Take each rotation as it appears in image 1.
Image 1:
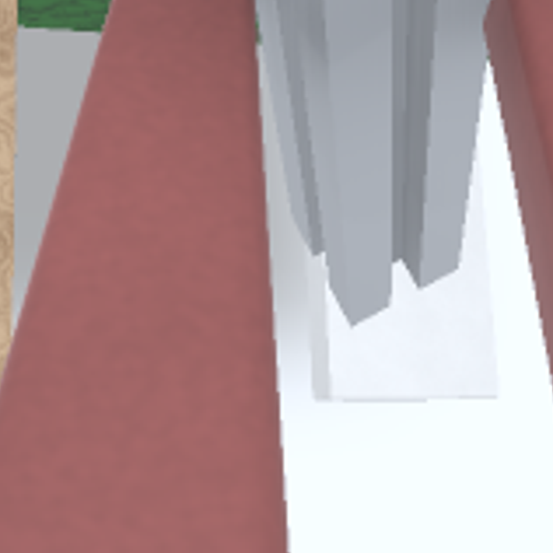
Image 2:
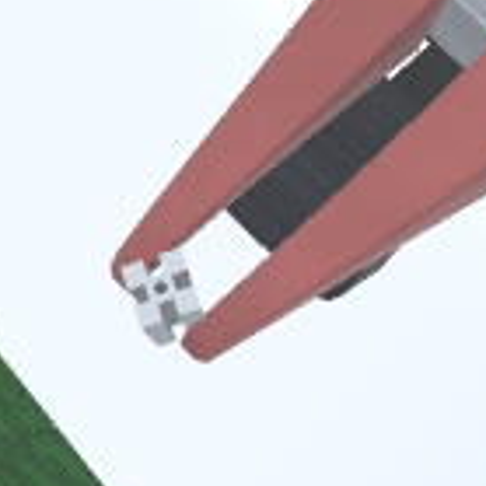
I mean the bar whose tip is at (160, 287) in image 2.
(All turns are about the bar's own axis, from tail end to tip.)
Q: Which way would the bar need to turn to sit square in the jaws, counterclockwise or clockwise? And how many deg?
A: Clockwise, 26°
